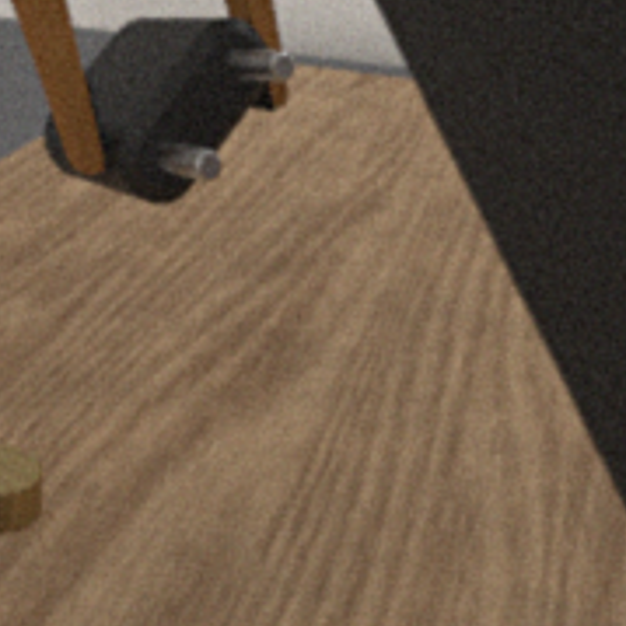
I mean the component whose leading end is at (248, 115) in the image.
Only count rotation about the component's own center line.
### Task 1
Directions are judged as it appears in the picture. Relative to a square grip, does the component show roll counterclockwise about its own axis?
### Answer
yes
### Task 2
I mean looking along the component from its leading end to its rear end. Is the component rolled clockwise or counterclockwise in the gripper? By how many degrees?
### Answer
31 deg counterclockwise
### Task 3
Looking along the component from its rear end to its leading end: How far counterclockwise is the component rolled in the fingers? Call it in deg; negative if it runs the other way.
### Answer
-31
